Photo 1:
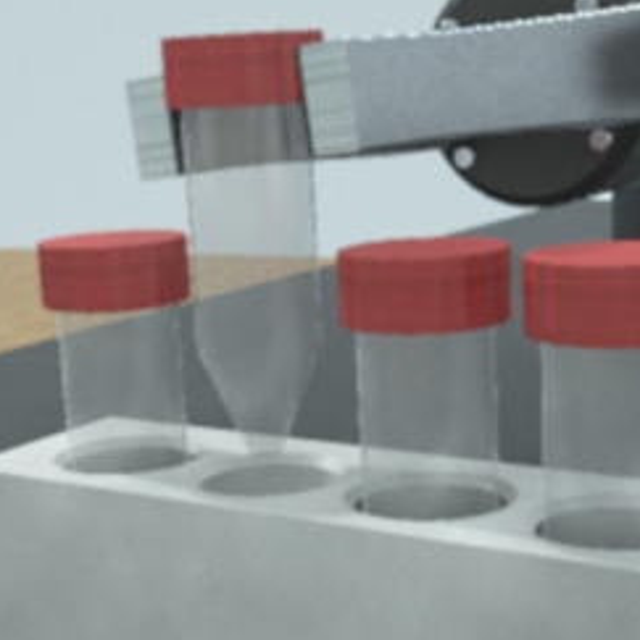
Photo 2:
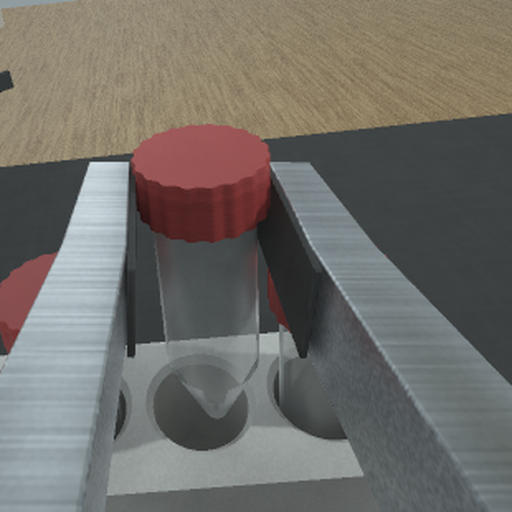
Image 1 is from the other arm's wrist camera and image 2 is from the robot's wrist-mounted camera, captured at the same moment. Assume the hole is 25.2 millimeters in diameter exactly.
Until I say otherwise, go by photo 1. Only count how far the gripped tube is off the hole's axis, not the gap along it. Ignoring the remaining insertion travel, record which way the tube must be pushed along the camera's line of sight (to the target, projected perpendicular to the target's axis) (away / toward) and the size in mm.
Toward, 6.0 mm

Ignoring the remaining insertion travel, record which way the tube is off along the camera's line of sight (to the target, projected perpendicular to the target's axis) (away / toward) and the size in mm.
Away, 6.0 mm

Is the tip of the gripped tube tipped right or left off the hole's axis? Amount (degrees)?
0°

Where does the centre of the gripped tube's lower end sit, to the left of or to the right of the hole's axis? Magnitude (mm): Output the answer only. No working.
Left, 0.4 mm
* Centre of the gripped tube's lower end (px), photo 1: [265, 453]
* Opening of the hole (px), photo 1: [269, 473]
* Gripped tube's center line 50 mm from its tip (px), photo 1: [249, 173]
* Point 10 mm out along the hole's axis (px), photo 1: [266, 418]
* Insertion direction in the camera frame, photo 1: [0.05, 0.97, 0.24]
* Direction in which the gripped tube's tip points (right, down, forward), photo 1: [0.05, 0.97, 0.24]
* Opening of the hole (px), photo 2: [199, 398]
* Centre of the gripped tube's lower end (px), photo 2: [216, 408]
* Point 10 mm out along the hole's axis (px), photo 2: [197, 371]
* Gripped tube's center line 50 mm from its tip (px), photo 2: [205, 247]
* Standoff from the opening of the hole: 2.0 mm
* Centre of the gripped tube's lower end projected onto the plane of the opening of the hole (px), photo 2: [216, 413]
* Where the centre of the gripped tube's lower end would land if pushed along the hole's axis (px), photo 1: [266, 464]

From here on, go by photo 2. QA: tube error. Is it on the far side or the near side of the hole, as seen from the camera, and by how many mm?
Near side, 4.4 mm

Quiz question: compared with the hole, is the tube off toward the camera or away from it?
Toward it
